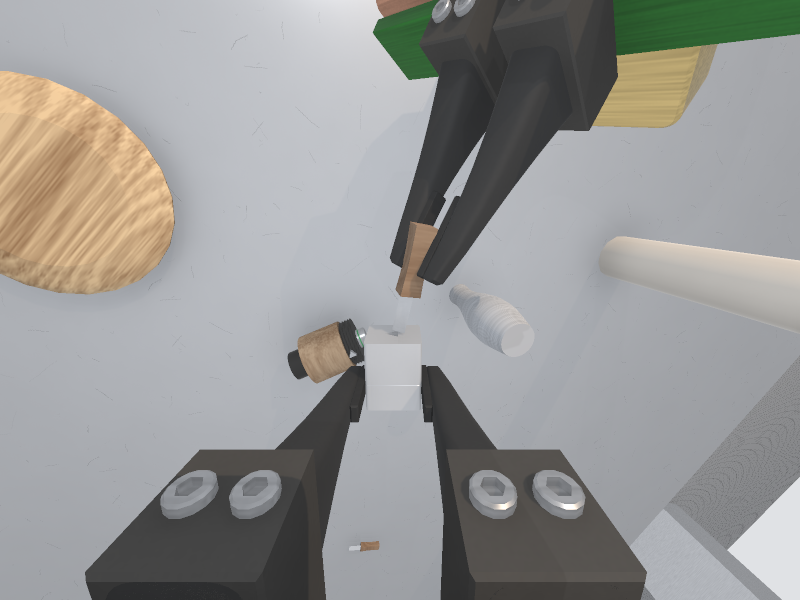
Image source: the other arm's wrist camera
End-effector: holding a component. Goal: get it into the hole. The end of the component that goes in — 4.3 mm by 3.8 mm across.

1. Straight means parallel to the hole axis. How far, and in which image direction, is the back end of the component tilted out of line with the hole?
12.2° to the right
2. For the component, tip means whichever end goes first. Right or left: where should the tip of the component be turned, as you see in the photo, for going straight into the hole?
right
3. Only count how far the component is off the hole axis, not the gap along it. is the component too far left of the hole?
no
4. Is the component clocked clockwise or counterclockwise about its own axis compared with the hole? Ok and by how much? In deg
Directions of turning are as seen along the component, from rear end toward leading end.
Unclear from this view: somewhere between 13.0° clockwise and 24.0° counterclockwise. A closer look or another angle would help.
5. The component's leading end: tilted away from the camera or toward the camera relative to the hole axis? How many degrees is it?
away, 6.9°
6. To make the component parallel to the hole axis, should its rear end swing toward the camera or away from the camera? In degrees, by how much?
away, 6.9°
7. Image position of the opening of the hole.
[393, 333]
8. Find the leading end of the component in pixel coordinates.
[399, 330]
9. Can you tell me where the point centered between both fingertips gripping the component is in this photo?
[413, 273]
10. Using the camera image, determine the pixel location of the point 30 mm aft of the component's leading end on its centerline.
[419, 244]
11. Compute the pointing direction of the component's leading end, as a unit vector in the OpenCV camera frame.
[-0.21, 0.91, 0.36]
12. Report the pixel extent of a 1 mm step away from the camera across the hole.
1.1
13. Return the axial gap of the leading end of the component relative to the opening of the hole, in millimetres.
1.2 mm
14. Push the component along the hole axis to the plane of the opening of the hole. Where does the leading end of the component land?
[399, 333]
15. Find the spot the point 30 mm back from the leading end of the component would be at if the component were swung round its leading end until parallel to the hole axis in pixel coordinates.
[398, 240]
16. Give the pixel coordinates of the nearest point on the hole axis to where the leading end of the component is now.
[393, 330]
